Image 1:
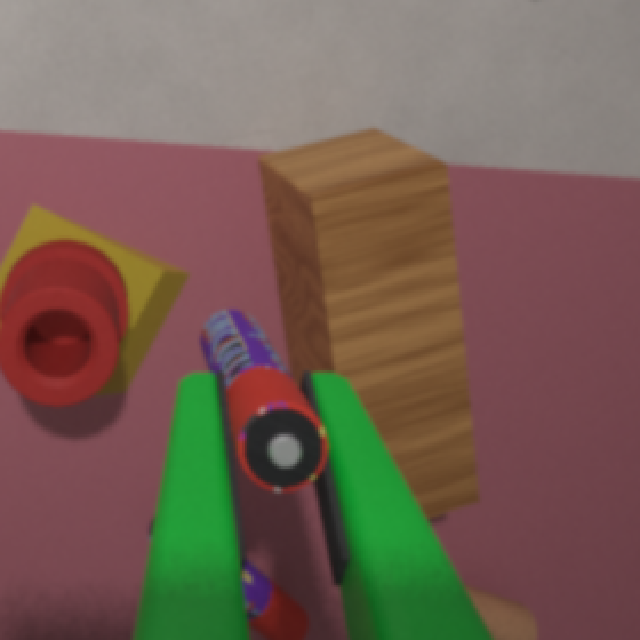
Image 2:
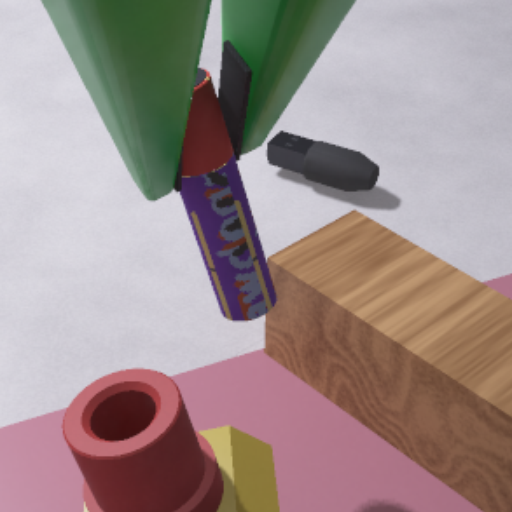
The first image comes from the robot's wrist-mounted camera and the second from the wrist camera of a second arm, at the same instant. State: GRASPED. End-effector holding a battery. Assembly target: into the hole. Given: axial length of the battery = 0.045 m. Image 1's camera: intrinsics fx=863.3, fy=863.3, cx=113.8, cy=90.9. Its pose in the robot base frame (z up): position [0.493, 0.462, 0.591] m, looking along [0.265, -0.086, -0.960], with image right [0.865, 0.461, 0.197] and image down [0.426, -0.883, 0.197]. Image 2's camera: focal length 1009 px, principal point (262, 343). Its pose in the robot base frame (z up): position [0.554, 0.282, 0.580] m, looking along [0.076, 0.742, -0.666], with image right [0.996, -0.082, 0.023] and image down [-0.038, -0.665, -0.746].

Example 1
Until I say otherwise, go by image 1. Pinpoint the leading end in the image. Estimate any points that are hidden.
(231, 340)

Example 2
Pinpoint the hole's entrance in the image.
(57, 348)

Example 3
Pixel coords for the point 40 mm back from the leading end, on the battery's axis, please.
(277, 434)

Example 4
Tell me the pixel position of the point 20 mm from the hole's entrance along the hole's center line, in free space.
(48, 401)

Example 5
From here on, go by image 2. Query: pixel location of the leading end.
(249, 305)

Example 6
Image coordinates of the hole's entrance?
(121, 410)

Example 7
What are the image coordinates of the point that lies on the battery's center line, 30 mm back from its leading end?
(202, 160)

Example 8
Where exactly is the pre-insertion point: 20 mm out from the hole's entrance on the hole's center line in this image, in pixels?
(84, 326)

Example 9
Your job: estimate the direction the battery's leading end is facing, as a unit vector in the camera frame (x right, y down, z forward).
[0.25, 0.77, 0.59]

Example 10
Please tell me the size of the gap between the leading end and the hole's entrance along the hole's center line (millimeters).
4 mm

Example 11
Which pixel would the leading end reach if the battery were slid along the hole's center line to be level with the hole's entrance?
(253, 320)

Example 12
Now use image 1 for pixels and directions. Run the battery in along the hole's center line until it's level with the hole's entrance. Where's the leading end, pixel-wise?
(228, 331)

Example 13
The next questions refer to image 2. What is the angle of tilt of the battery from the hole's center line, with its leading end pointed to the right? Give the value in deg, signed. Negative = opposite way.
1

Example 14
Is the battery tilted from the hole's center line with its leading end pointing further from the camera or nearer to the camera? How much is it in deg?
Nearer, 5°

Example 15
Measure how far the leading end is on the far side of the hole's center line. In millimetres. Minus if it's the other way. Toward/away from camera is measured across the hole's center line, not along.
11

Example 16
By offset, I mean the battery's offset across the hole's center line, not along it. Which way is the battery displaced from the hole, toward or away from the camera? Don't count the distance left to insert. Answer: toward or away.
away

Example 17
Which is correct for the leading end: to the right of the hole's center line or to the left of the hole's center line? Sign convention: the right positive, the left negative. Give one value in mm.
27

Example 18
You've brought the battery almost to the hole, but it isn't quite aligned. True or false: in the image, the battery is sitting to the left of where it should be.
False
